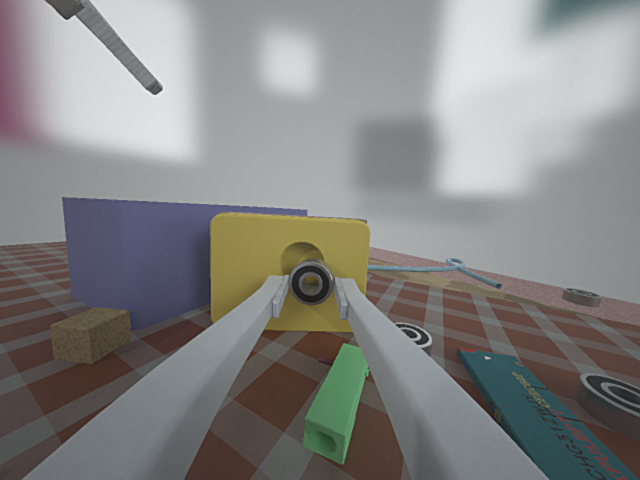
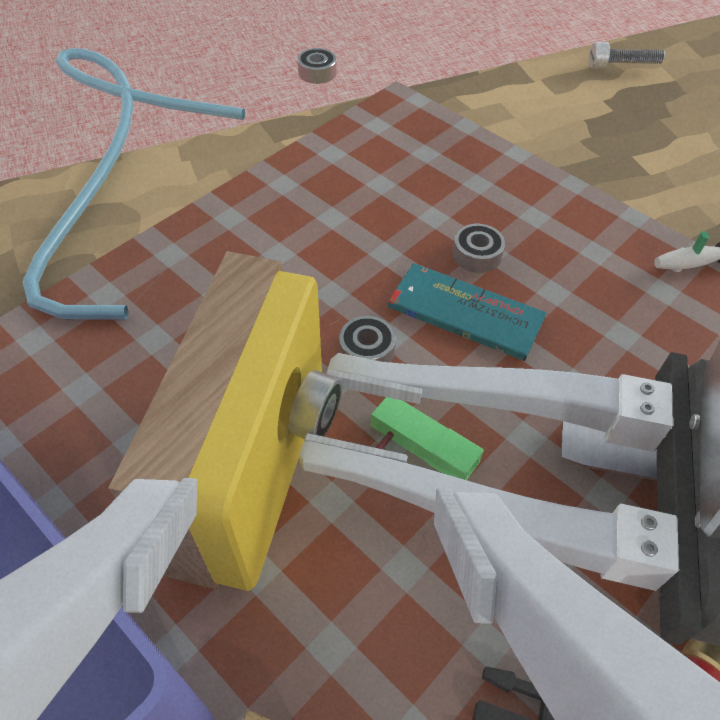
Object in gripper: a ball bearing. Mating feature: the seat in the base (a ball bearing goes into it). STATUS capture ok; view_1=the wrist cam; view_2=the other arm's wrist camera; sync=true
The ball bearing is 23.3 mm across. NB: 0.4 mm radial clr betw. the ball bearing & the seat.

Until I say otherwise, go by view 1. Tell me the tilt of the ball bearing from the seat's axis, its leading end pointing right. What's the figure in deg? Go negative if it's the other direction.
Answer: +9
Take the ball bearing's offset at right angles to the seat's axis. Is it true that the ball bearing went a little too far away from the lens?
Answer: Yes
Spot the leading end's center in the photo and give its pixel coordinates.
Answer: x=313, y=278
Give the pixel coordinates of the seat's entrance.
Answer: x=302, y=263
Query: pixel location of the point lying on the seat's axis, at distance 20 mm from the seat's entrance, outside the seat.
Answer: x=299, y=274
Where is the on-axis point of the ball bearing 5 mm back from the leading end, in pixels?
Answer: x=311, y=281
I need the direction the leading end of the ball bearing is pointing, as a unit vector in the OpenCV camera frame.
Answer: [0.12, -0.12, 0.99]
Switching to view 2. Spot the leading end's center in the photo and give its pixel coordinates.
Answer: x=303, y=402
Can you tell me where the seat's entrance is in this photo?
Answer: x=289, y=405
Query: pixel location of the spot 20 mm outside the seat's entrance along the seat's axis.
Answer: x=349, y=417
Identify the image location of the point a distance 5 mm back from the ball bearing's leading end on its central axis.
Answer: x=317, y=407
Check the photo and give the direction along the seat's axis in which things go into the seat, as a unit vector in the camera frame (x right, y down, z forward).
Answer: [-0.97, -0.20, 0.13]
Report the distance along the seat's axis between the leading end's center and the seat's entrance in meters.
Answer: 0.0024 m
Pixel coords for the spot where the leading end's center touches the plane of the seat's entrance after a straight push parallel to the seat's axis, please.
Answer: x=297, y=400
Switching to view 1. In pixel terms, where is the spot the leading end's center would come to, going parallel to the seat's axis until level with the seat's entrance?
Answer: x=313, y=277
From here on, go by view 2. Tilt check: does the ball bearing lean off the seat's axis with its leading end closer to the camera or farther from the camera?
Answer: Farther
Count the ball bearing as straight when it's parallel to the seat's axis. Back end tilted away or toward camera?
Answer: toward
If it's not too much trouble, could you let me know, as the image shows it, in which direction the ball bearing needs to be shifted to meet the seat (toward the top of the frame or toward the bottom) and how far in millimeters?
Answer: Toward the bottom of the frame, 2.0 mm
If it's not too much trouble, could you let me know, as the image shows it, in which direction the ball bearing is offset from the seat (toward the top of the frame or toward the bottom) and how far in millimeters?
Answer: Toward the top of the frame, 2.0 mm
